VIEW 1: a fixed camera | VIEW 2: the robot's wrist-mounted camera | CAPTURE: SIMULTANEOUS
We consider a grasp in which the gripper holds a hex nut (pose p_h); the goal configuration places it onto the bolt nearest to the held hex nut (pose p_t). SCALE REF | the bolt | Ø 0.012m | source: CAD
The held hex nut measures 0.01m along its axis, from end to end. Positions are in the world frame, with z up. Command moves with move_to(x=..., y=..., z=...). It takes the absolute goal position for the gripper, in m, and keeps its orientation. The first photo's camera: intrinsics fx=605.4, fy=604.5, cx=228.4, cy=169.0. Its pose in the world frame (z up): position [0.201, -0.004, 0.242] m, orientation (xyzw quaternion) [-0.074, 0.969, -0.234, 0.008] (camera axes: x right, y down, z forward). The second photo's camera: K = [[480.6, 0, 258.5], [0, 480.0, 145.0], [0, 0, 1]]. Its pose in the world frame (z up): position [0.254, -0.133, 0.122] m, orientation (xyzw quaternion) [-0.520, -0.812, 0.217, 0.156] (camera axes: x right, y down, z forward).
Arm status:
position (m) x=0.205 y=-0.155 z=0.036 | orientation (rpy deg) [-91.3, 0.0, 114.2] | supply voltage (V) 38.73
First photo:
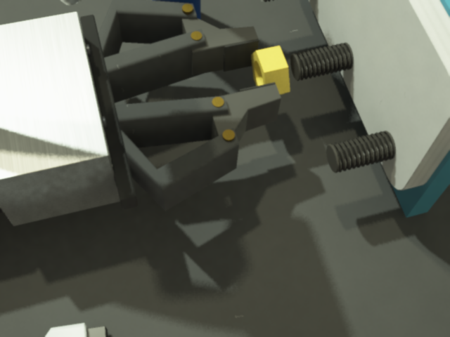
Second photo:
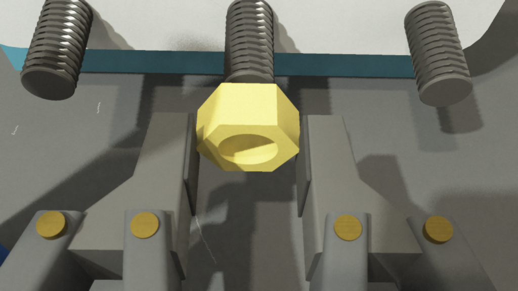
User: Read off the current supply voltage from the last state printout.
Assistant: 38.73 V
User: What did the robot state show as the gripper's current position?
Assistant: x=0.205 y=-0.155 z=0.036
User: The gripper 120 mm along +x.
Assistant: move_to(x=0.325, y=-0.155, z=0.036)
